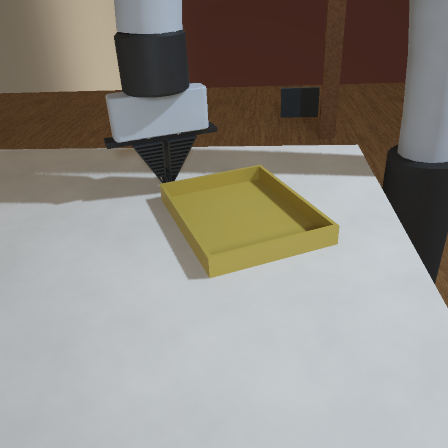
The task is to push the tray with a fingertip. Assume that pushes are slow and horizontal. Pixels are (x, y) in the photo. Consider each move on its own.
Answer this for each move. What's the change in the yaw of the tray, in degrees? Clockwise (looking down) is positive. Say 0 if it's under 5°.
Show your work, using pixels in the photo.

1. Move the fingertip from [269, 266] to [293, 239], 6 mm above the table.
Center of mass: [239, 215]
Looking along the push, its line passes 69 mm right of the center of mass.
Pushing on the right turns it counterclockwise.
Answer: -15

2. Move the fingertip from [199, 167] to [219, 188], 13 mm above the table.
Center of mass: [239, 215]
Looking along the push, its line passes 1 mm right of the center of mass.
That leaves almost no lever to turn it.
Answer: 0

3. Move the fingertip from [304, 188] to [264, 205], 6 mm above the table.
Center of mass: [239, 215]
Looking along the push, its line passes 2 mm left of the center of mass.
That leaves almost no lever to turn it.
Answer: 0

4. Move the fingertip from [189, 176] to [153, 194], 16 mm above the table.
Center of mass: [239, 215]
Looking along the push, its line passes 97 mm right of the center of mass.
Pushing on the right turns it counterclockwise.
Answer: -14

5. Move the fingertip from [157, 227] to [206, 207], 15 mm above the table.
Center of mass: [239, 215]
Looking along the push, its line passes 24 mm left of the center of mass.
Pushing on the left turns it clockwise.
Answer: 8

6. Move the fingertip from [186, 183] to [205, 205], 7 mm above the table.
Center of mass: [239, 215]
Looking along the push, its line passes 25 mm right of the center of mass.
Pushing on the right turns it counterclockwise.
Answer: -6

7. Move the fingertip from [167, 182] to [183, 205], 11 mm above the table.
Center of mass: [239, 215]
Looking along the push, its line passes 50 mm right of the center of mass.
Pushing on the right turns it counterclockwise.
Answer: -15

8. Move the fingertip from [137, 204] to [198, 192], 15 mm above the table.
Center of mass: [239, 215]
Looking along the push, its line passes 52 mm left of the center of mass.
Pushing on the left turns it clockwise.
Answer: 17
